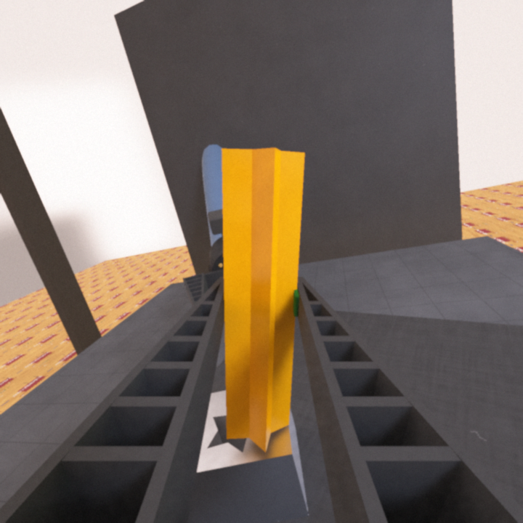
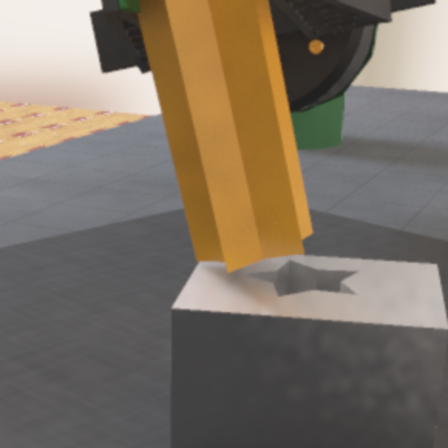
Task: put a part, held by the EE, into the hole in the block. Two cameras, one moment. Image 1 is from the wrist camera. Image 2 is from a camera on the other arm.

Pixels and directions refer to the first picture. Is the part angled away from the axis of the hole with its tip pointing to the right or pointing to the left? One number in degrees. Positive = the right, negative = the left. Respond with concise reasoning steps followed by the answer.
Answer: Tip at (256, 423)
50 mm back along its center line: (257, 334)
If it were straight, that would be at (230, 337)
The difference has a component of 26.4 px to the right
At about 2.2 px/mm, that's 26.4 / 2.2 = 12.0 mm
Its back end leans asin(12.0 / 50) = 14° that way, so its tip points to the left
Answer: -14

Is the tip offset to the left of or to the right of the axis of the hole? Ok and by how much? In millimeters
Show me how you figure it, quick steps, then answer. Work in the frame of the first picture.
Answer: Tip at (256, 423), hole at (234, 426)
Gap along the axis ≈ 4.8 mm
Pushed straight in, it lands at (258, 430)
Its miss has a component of 21.4 px to the right
Scale that way ≈ 1.99 px/mm
Offset = 21.4 / 1.99 = 10.8 mm
Answer: Right, 10.8 mm

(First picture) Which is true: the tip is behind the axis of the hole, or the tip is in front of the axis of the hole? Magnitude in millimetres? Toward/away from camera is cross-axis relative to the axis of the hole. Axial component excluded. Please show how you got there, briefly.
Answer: The first picture: tip at (256, 423), hole at (234, 426)
The second picture: tip at (257, 251), hole at (304, 278)
Let g be the gap along the axis, d the offset away from the first picture's camera, and s the offset to the right in the first picture
s ≈ 10.8 mm
In the first picture it looks -2.7 mm out along the axis: 0.73 g + 0.68 d - 0.03 s = -2.7
In the second picture it looks 6.3 mm out along the axis: 0.95 g - 0.29 d - 0.07 s = 6.3
Solving: g = 4.8 mm, d = -8.6 mm
Answer: In front, 8.6 mm

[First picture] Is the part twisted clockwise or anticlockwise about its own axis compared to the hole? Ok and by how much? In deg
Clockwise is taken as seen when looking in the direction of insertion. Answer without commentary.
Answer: Clockwise, 2 deg
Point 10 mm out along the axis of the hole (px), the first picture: (229, 411)
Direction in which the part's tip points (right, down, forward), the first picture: [-0.02, 0.96, 0.27]
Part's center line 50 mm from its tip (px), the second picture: (215, 52)
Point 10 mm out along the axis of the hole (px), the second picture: (307, 240)
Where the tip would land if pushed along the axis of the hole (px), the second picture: (257, 269)

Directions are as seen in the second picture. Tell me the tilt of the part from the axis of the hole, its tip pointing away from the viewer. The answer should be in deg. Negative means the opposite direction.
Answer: -1

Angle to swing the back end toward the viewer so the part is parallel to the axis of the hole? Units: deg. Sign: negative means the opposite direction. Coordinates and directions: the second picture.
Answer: 1
